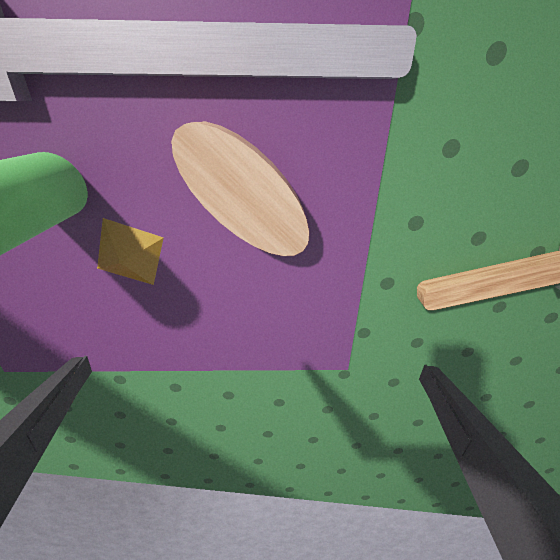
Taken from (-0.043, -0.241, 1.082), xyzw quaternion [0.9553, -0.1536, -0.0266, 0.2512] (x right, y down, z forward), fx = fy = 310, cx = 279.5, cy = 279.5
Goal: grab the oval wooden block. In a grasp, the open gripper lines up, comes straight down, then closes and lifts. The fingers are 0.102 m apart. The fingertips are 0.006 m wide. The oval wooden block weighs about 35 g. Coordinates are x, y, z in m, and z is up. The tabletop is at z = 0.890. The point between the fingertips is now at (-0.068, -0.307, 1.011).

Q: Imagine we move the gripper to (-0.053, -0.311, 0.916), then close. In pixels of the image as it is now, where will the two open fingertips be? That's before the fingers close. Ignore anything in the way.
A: (203, 240) and (379, 248)

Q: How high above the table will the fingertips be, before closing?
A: 0.026 m

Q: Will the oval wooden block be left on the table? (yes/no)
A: yes

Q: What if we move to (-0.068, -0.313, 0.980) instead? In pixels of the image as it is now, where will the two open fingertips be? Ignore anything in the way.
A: (140, 318) and (390, 326)

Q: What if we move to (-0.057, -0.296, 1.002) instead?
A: (115, 308) and (440, 318)
